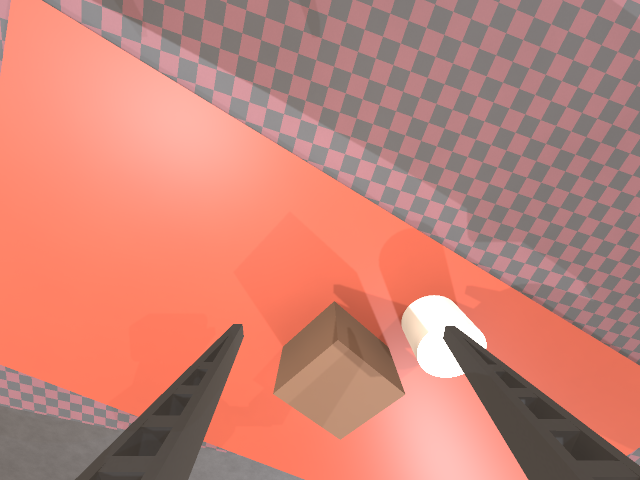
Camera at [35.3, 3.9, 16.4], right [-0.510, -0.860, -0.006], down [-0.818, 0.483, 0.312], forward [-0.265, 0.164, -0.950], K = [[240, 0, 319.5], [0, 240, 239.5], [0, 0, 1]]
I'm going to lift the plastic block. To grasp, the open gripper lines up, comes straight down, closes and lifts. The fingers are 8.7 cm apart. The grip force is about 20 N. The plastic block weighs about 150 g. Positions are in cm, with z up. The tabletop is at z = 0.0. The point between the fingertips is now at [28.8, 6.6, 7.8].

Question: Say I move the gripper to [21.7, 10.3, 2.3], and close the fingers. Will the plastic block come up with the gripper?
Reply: No.
